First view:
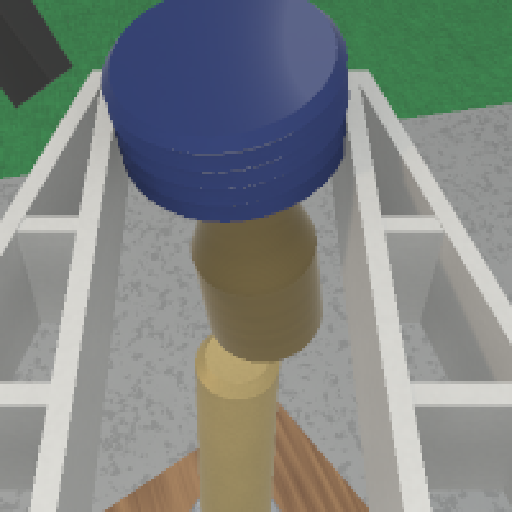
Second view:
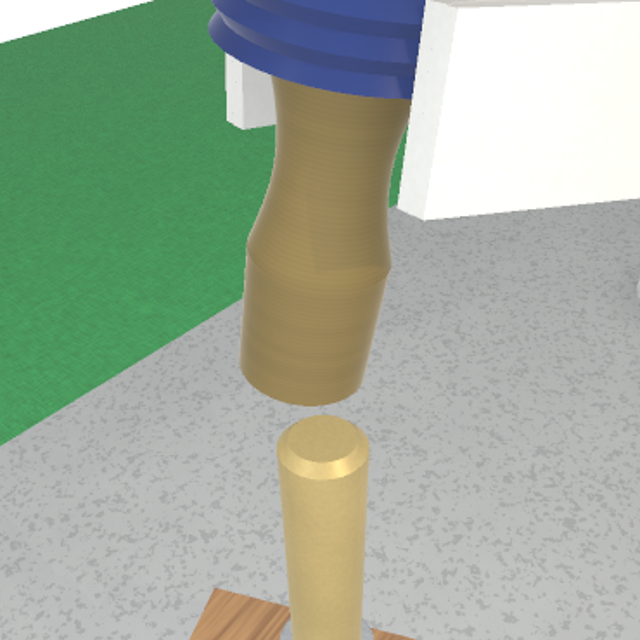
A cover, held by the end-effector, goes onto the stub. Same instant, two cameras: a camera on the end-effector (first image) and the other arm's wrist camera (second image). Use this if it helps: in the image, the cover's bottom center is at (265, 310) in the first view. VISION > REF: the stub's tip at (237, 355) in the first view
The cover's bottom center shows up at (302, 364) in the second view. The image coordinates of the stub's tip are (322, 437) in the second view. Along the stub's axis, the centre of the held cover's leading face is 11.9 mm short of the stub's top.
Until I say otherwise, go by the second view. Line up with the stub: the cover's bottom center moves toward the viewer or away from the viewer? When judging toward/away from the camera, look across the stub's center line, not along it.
Toward

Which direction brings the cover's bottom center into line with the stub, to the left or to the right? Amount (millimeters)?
Right, 2.8 mm

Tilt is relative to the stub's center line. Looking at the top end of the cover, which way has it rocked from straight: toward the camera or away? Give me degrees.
Toward the camera, 2°

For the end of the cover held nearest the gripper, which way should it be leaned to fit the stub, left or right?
left

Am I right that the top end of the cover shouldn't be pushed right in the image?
Yes
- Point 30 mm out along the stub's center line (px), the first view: (238, 236)
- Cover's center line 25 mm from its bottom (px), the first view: (249, 217)
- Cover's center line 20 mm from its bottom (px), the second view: (320, 244)
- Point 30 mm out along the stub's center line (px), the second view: (319, 267)
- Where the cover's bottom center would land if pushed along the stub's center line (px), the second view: (304, 423)
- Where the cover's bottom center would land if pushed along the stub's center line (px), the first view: (263, 354)

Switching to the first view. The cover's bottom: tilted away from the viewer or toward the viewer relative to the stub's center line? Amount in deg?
Away, 6°

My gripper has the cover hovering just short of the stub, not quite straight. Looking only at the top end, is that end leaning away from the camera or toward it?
Toward the camera.
